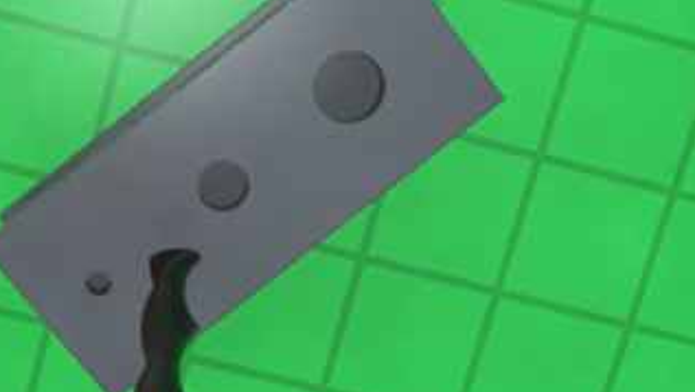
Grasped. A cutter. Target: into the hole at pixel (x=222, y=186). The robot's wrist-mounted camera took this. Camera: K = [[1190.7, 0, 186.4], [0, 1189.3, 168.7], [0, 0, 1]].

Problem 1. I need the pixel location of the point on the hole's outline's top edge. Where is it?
(223, 160)

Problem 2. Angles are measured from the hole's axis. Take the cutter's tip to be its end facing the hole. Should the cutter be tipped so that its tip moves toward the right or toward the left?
Its tip should move toward the left.

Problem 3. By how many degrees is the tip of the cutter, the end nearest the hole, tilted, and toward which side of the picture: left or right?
4° to the right

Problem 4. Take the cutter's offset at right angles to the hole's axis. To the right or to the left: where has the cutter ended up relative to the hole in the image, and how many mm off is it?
To the left, 8.8 mm

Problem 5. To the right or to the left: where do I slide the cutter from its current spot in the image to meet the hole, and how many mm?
To the right, 8.8 mm

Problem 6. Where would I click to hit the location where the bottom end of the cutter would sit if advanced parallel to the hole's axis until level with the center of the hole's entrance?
(173, 242)

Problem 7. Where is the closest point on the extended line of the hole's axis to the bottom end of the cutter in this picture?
(228, 199)

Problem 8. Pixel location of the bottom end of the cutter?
(175, 258)

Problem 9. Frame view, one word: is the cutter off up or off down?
down

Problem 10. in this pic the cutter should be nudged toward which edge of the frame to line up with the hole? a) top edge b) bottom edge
a

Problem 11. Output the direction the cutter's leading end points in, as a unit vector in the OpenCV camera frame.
[0.03, -0.41, 0.91]

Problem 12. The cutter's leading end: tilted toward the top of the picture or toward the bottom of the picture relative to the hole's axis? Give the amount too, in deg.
15 deg up
